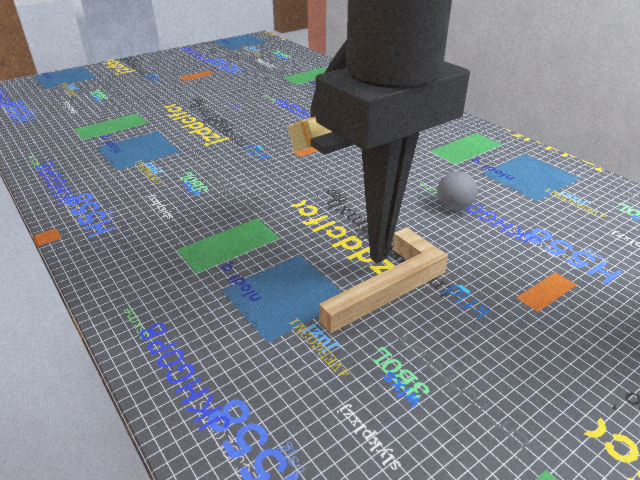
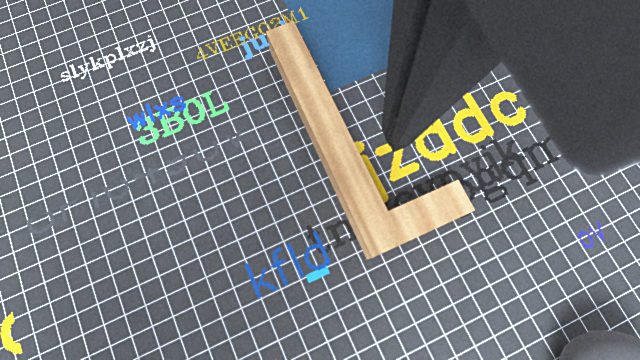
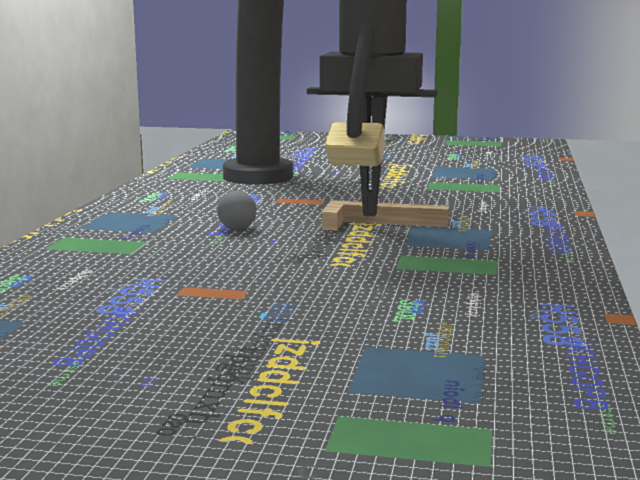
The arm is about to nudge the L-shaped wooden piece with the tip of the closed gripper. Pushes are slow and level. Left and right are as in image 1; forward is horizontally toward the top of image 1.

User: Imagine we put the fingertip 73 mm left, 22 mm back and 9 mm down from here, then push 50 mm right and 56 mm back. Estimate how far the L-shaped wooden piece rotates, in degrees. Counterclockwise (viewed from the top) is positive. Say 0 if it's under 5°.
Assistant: 23
